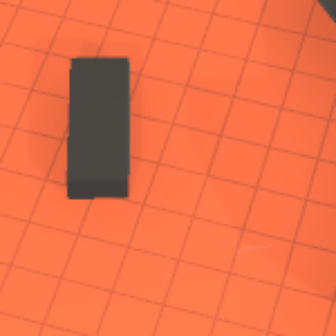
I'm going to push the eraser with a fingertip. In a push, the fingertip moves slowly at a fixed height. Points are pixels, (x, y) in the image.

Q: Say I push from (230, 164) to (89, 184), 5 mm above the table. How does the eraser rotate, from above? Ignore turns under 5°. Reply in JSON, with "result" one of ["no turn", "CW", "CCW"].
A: {"result": "CW"}

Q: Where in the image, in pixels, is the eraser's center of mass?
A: (99, 126)

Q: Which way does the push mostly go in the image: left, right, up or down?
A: left
